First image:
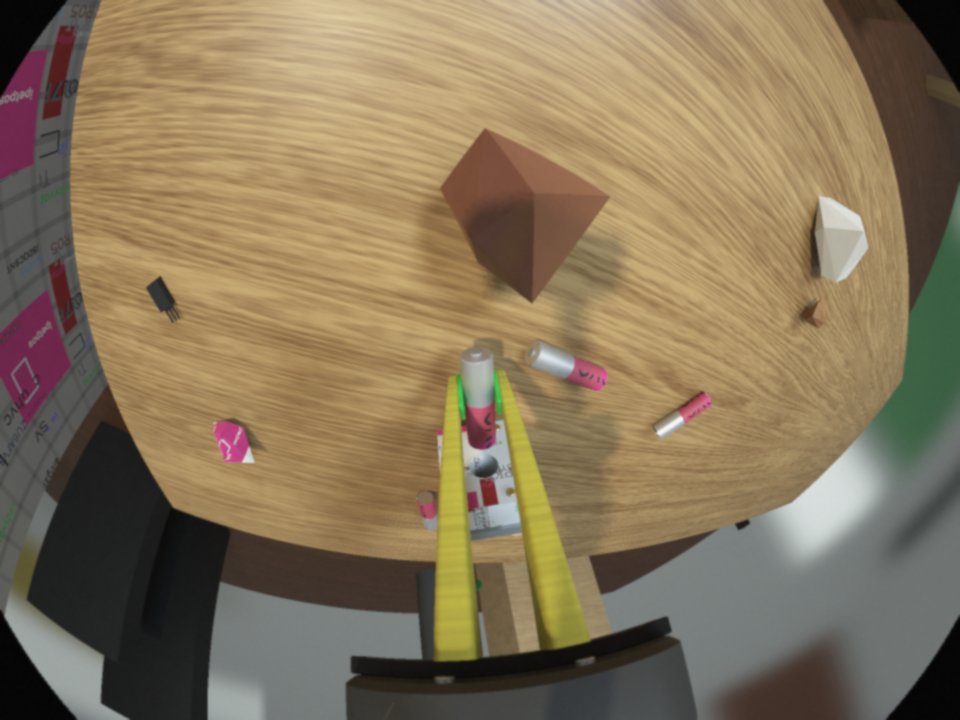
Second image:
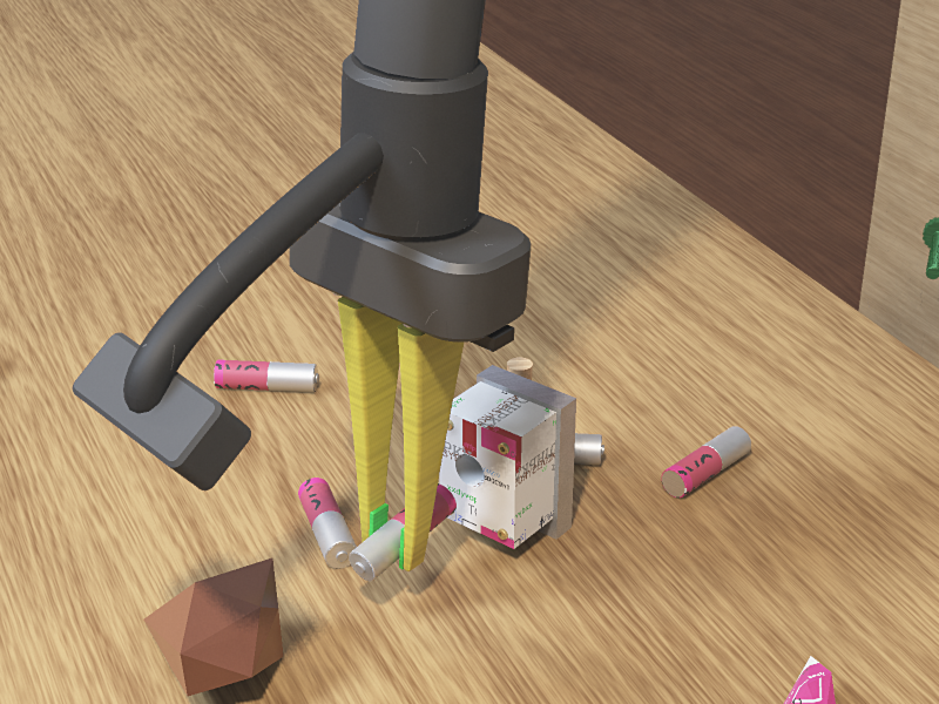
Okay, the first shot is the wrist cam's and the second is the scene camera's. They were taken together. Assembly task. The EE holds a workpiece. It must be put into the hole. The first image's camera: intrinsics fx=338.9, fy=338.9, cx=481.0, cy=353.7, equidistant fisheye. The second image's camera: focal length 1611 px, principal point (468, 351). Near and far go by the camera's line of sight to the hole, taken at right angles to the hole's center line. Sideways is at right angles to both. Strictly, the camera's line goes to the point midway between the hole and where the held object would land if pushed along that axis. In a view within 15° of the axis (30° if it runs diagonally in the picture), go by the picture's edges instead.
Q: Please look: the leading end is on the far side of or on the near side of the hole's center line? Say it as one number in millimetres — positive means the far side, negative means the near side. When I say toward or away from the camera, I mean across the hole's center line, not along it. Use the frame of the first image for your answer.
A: 5.1
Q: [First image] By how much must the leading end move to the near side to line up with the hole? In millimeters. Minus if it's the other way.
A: 5.1
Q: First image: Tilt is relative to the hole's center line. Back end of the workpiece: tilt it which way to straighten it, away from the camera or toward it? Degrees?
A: Toward the camera, 8°
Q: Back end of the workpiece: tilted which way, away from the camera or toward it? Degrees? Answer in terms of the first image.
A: Away from the camera, 8°
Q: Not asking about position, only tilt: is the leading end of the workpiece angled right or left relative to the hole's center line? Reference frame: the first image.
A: left
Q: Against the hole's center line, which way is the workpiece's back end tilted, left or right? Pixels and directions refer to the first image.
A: right
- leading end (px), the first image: (482, 440)
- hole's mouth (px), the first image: (483, 465)
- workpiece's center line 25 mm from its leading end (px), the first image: (479, 401)
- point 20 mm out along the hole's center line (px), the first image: (481, 443)
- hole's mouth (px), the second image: (469, 470)
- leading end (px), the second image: (444, 497)
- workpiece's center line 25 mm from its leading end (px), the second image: (403, 531)
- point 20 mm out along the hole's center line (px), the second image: (439, 492)
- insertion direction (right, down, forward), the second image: [0.62, -0.39, 0.68]
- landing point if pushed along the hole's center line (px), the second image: (468, 480)
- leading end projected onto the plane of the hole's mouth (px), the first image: (484, 457)
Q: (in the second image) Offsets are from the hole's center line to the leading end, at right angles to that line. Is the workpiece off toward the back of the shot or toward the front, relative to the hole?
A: Toward the back
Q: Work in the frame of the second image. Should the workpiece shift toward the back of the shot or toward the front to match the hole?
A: Toward the front
